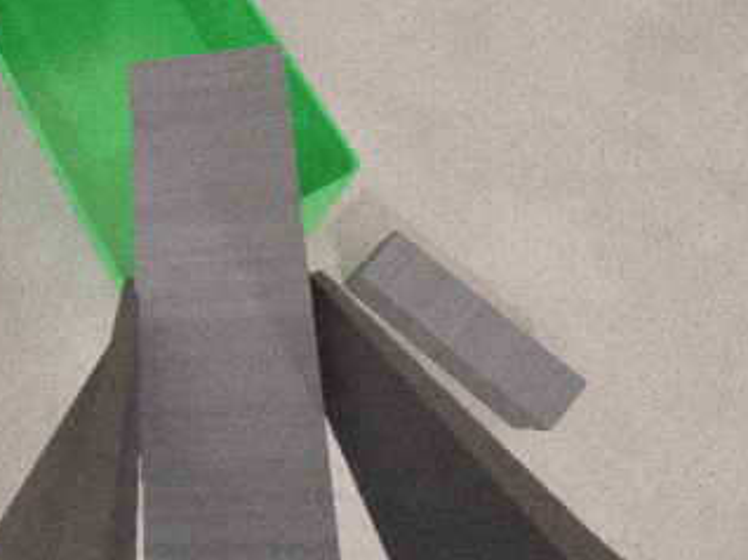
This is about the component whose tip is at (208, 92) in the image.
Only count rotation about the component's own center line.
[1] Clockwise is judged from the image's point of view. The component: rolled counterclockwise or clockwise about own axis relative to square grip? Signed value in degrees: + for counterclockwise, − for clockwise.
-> 7
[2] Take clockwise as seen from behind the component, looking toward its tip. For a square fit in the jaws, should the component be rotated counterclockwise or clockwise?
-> clockwise
